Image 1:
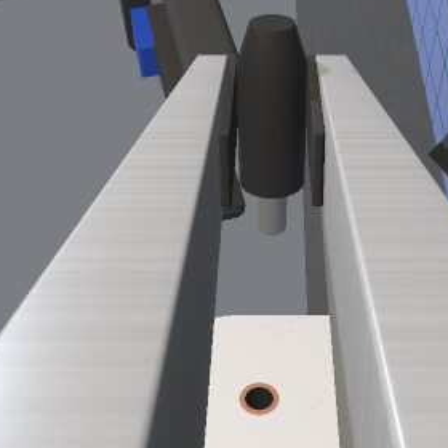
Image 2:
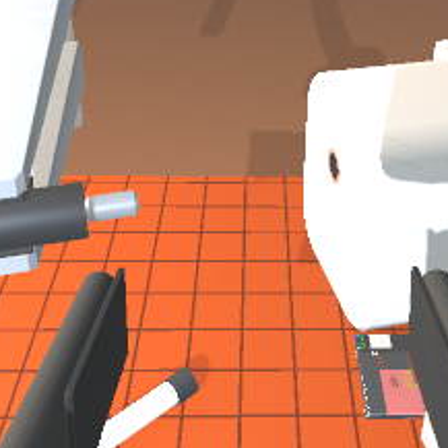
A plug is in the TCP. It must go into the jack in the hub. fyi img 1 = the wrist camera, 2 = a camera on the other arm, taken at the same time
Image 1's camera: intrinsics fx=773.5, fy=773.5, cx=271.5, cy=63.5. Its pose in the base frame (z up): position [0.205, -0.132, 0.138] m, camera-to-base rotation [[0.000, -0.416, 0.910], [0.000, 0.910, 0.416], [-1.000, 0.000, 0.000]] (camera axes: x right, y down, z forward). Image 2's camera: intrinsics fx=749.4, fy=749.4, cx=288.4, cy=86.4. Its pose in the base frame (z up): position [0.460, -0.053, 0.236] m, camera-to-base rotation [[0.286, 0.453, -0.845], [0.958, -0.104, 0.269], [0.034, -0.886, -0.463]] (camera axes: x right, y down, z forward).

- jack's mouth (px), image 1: (259, 398)
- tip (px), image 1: (272, 229)
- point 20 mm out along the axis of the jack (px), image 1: (258, 326)
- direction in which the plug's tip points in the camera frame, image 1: [0.00, 0.91, 0.42]
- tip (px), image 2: (138, 202)
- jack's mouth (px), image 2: (333, 166)
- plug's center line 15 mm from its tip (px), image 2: (66, 212)
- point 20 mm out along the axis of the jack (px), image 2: (249, 178)
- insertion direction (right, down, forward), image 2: [0.96, -0.10, 0.27]
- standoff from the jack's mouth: 44 mm
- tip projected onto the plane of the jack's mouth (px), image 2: (332, 174)
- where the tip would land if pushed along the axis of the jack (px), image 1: (272, 400)
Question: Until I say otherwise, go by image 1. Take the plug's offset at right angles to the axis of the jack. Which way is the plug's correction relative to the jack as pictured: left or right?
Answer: Left
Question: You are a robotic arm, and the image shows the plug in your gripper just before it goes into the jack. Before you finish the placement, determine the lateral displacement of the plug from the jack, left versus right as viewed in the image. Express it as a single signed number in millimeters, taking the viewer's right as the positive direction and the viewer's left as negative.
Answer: +3 mm
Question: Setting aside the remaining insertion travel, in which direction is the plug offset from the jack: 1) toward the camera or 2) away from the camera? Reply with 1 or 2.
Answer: 1
